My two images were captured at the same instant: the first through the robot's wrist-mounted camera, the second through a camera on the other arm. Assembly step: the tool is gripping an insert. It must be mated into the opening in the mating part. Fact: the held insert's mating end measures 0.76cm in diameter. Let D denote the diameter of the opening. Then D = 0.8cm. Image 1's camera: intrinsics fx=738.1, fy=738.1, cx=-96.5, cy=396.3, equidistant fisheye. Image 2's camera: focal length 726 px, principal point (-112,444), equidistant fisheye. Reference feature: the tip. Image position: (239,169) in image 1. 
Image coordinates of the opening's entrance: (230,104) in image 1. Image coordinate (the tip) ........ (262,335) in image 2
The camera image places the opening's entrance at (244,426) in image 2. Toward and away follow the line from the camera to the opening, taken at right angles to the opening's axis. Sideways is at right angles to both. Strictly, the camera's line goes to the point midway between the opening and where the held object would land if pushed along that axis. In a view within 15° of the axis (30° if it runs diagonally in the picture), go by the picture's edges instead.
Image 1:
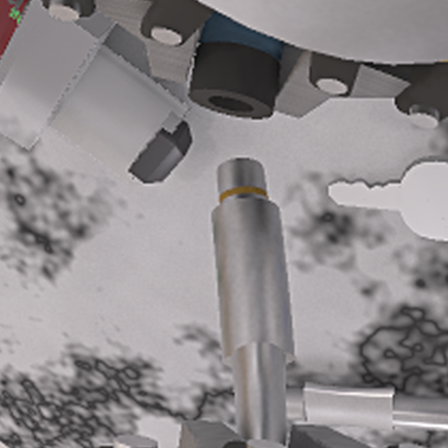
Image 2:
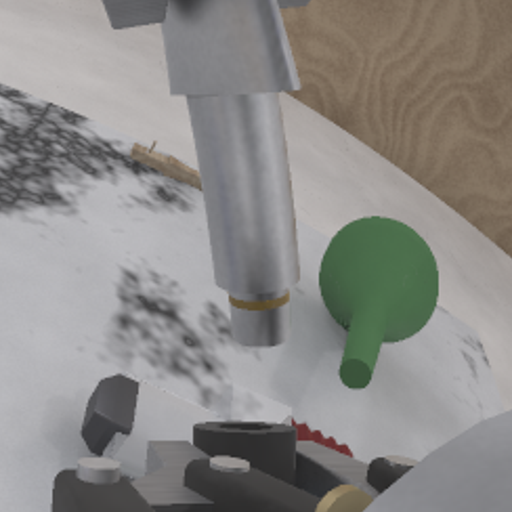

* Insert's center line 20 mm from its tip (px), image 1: (253,293)
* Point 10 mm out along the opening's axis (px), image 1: (220,161)
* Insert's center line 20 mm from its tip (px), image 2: (245,175)
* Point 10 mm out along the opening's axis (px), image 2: (245,352)
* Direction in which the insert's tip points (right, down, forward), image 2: [0.27, 0.85, 0.44]
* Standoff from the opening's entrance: 12.2 mm
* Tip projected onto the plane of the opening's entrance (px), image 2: (261,434)
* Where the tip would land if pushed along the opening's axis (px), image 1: (252,95)

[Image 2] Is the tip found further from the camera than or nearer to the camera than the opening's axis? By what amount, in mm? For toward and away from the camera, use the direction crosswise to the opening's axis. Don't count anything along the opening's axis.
8.6 mm nearer

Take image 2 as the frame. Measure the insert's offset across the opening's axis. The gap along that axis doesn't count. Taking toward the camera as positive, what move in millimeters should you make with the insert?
-8.6 mm

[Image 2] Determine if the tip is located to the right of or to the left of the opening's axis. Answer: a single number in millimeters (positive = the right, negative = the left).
+2.3

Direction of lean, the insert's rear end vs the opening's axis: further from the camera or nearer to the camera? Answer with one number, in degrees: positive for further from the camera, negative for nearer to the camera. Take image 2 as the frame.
-23.9

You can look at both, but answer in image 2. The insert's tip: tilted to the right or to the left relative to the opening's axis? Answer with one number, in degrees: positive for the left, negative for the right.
-3.0

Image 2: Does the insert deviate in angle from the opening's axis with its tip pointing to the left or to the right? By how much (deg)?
3.0° right

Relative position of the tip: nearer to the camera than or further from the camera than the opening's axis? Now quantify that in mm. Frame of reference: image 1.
8.3 mm nearer

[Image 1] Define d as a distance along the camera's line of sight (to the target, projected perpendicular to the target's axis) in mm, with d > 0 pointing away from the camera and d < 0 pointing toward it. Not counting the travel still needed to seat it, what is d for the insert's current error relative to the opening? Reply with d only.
-8.3

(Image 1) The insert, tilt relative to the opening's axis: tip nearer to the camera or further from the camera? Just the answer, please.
Further

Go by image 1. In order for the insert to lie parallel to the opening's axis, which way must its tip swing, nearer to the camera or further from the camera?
Nearer
